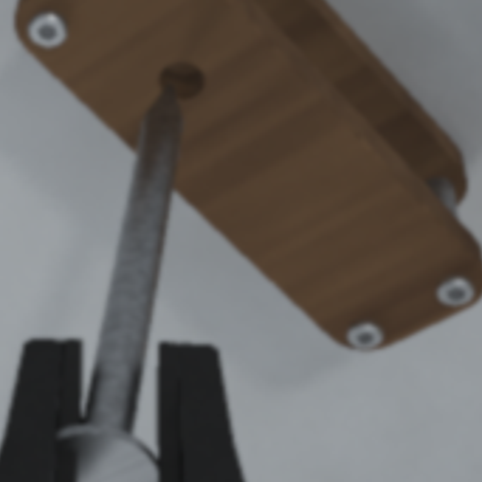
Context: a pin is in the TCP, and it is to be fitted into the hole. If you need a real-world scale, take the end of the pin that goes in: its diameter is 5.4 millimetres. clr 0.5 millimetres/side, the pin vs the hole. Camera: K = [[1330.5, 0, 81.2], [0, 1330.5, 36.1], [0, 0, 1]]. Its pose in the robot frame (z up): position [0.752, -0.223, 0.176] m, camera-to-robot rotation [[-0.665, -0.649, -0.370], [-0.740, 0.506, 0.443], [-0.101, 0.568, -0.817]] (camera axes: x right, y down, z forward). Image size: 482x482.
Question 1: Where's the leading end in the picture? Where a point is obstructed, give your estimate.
(170, 85)
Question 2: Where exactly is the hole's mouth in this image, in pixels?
(181, 81)
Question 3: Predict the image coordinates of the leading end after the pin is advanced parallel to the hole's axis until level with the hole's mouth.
(170, 78)
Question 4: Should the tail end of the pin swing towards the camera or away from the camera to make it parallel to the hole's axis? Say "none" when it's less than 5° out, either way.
none
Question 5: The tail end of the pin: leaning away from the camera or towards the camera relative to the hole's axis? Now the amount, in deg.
0.7° towards
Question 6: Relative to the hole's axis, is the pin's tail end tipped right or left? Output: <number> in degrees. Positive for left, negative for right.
3.5
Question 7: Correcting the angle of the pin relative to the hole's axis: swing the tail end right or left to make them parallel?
Right
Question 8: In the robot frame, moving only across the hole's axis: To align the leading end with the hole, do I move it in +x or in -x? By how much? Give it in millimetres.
1 mm -x
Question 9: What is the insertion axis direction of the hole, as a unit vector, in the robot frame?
[0.00, 0.00, -1.00]
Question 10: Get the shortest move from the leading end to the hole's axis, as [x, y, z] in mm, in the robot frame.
[-1.2, -1.0, 0.0]
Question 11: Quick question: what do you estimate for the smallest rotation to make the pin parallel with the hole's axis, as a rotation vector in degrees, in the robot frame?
[2, -3, 0]
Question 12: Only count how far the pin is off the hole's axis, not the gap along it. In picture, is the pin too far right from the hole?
No
